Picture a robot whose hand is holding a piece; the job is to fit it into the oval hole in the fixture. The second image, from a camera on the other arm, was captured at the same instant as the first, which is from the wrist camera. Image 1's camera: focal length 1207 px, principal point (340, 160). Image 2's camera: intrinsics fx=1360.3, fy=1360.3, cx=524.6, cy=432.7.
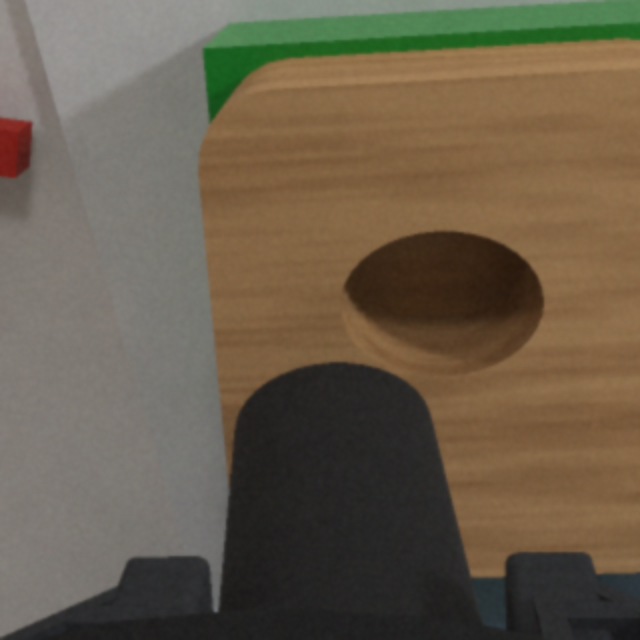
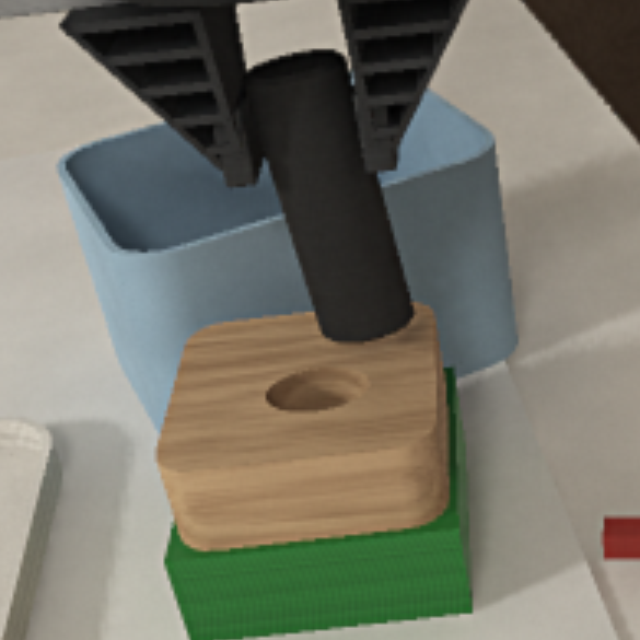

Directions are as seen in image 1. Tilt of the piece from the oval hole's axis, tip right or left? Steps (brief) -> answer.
Tip at (333, 425)
30 mm back along its center line: (344, 568)
If it were straight, that would be at (316, 563)
The difference has a component of 27.9 px right
At about 10.18 px/mm, that's 27.9 / 10.18 = 2.7 mm
Its back end leans asin(2.7 / 30) = 5° that way, so its tip points left
Answer: left
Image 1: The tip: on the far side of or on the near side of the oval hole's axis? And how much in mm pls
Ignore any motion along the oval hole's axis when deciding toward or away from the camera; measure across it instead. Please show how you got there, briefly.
Image 1: tip at (333, 425), oval hole at (441, 304)
Image 2: tip at (369, 326), oval hole at (317, 389)
Let g be the gap along the axis, d the offset away from image 1's camera, and s the offset to the right in image 1
s ≈ -13.1 mm
In image 1 it looks 13.5 mm out along the axis: 0.35 g + 0.93 d + 0.11 s = 13.5
In image 2 it looks 12.7 mm out along the axis: 0.85 g + 0.51 d + 0.14 s = 12.7
Solving: g = 9.6 mm, d = 12.4 mm
Answer: 12.4 mm to the far side
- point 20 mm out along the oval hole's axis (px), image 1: (447, 369)
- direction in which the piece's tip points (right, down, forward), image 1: [-0.04, -0.26, 0.97]
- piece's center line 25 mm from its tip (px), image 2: (343, 237)
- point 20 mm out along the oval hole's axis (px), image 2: (302, 319)
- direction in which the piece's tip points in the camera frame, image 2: [0.19, 0.81, 0.56]
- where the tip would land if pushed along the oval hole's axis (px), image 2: (375, 358)
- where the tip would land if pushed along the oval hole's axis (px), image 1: (337, 391)
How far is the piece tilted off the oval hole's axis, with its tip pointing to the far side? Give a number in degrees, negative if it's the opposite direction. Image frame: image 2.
-2
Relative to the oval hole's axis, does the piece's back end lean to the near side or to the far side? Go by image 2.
far side
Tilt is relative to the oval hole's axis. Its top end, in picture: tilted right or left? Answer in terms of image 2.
left
